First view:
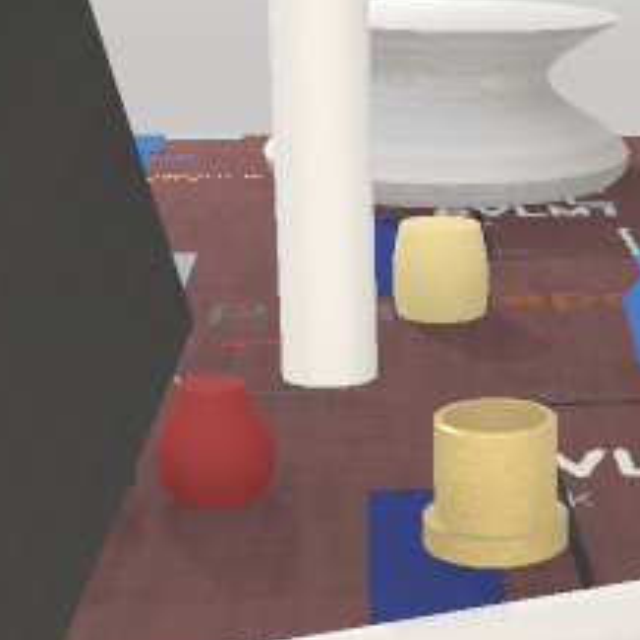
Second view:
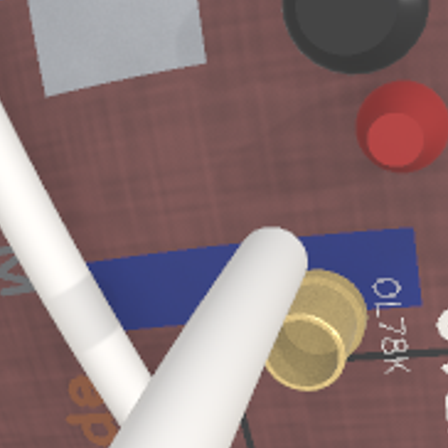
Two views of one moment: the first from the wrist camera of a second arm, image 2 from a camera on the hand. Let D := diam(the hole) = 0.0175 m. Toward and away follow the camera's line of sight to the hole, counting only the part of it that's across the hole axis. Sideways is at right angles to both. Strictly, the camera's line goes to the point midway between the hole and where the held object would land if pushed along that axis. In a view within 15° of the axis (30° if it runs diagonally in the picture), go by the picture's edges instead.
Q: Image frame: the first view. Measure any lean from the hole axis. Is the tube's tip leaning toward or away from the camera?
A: It's leaning toward the camera.
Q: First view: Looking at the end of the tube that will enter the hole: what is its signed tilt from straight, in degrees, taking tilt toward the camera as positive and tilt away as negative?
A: 2°
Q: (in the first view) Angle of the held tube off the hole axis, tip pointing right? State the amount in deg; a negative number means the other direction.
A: 0
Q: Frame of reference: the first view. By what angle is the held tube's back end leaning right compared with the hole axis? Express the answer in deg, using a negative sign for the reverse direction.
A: 0
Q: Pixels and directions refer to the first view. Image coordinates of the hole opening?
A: (495, 416)
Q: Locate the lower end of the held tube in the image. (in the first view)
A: (330, 375)
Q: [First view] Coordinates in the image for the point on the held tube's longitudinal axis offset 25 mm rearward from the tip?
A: (325, 221)
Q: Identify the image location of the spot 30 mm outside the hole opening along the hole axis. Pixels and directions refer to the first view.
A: (493, 237)
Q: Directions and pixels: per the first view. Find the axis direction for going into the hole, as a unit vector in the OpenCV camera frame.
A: [-0.03, 0.95, 0.31]
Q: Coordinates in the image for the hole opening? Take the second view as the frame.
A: (302, 354)
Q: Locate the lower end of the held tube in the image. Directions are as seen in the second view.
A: (272, 260)
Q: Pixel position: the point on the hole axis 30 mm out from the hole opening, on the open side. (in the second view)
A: (271, 424)
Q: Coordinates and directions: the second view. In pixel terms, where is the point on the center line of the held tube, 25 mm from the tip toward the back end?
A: (243, 311)
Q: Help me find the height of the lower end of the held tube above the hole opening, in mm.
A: 7.7 mm
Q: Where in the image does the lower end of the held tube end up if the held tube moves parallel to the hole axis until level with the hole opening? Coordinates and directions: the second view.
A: (281, 247)
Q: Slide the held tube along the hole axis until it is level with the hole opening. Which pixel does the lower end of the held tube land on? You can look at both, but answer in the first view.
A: (331, 420)
